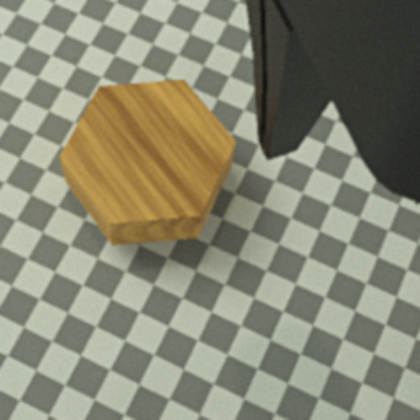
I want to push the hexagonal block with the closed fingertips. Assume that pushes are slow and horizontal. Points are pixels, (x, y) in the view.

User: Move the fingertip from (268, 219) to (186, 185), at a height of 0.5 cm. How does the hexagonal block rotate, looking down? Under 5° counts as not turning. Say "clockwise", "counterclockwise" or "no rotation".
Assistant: no rotation
